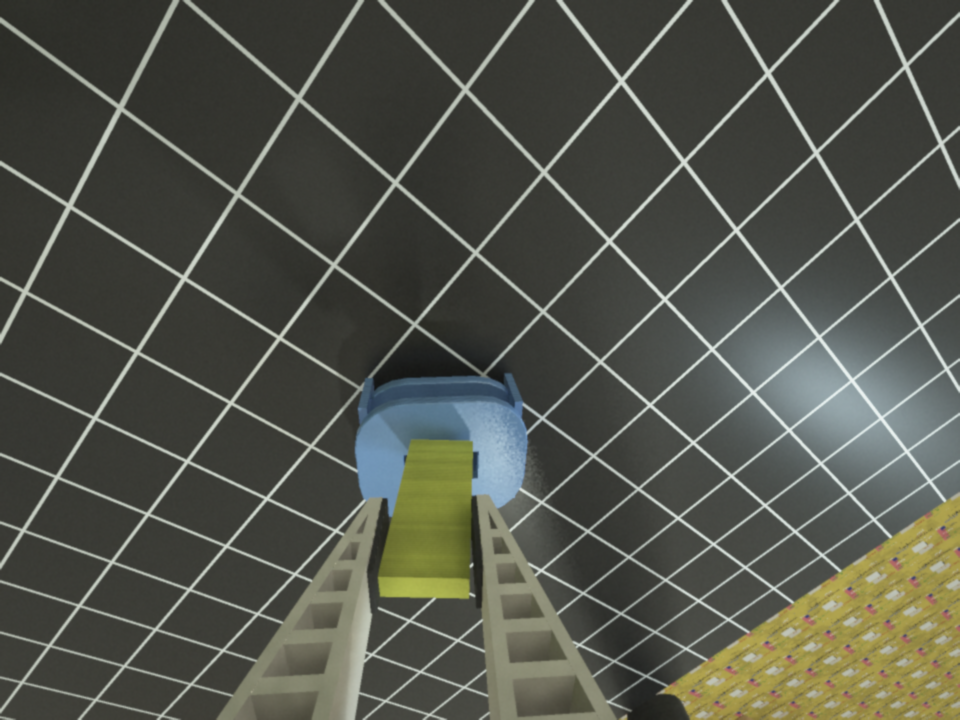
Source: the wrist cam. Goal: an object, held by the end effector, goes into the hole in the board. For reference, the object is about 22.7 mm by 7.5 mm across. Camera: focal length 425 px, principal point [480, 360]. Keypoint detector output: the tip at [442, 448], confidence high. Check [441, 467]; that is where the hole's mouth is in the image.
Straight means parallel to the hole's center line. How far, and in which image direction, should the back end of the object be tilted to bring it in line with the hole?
7° to the right

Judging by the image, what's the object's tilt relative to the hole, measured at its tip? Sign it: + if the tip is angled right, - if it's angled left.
7°

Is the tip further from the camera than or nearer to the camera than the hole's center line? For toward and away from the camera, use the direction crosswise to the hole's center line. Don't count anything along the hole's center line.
nearer

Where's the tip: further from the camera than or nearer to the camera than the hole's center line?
nearer

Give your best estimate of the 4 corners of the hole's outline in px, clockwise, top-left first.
[402, 455], [478, 451], [477, 478], [404, 483]

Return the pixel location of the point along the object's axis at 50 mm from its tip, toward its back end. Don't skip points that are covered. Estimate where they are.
[426, 565]

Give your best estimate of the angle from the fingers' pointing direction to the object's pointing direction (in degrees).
6°

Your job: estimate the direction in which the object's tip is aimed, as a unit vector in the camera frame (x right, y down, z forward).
[0.00, -0.43, 0.90]

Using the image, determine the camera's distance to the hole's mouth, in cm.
16.8 cm

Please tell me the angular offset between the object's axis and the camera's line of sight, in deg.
38°

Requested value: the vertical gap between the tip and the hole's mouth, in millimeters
2 mm

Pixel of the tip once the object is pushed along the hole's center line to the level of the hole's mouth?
[442, 445]

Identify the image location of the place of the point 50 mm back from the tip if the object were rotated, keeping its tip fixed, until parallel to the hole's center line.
[450, 565]

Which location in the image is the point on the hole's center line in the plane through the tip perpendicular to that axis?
[441, 469]

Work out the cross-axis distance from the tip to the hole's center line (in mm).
10 mm
